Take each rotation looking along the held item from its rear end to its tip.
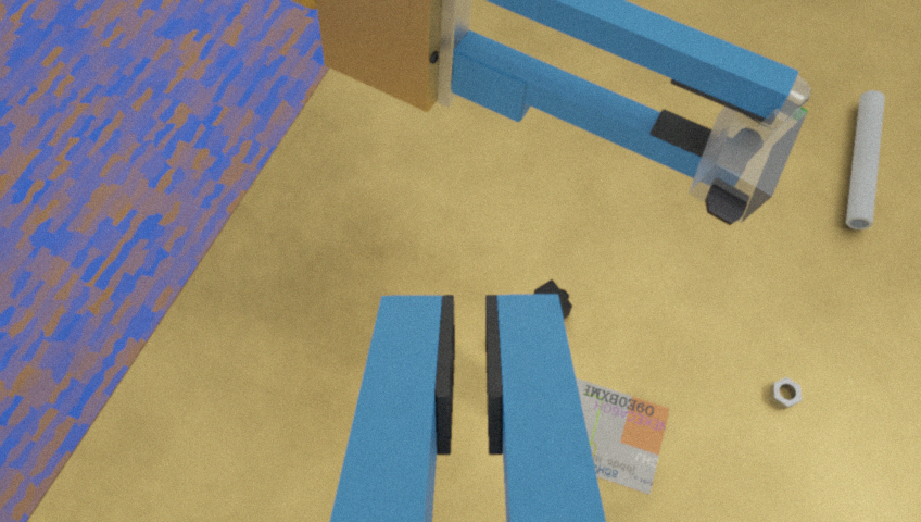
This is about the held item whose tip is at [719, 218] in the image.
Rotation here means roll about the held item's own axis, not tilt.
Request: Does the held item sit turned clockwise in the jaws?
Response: no
